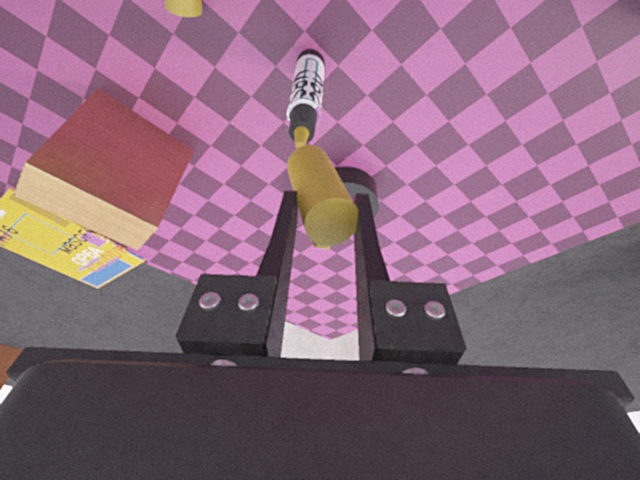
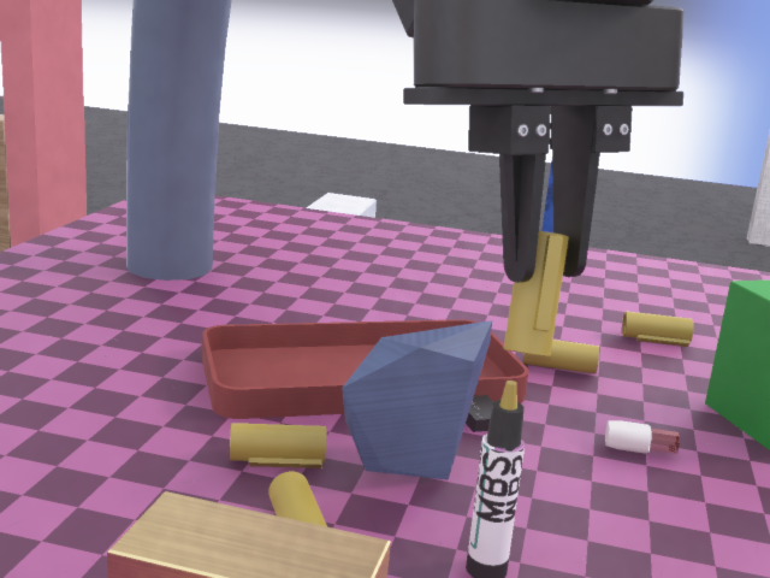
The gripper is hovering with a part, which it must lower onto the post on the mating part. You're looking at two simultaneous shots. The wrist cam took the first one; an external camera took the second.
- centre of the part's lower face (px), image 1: (308, 165)
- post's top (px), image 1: (299, 145)
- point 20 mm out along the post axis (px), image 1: (296, 174)
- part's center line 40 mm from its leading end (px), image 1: (328, 212)
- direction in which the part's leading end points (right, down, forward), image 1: [-0.20, -0.56, 0.80]
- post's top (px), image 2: (511, 382)
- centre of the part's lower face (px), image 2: (526, 352)
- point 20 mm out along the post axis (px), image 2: (518, 334)
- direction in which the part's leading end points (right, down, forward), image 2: [-0.15, 0.99, -0.01]
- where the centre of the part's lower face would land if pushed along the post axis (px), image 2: (522, 382)
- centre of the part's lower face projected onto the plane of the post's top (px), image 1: (309, 148)

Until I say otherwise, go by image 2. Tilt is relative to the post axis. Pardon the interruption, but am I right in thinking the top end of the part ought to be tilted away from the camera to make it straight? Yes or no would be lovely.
No

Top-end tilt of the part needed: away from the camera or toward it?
The top end needs tilting 20° toward the camera.

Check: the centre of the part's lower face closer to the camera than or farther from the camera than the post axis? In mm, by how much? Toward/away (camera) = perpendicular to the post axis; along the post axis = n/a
farther, 2.0 mm

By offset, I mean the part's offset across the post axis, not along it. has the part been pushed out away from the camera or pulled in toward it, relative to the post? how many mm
pushed out away from the camera, 2.0 mm

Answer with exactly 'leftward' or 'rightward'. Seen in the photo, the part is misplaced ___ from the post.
rightward

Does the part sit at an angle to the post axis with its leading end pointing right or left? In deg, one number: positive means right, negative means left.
-1

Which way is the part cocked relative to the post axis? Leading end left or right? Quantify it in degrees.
left, 1 degree

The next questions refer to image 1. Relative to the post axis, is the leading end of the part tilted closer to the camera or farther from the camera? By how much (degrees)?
farther, 17 degrees
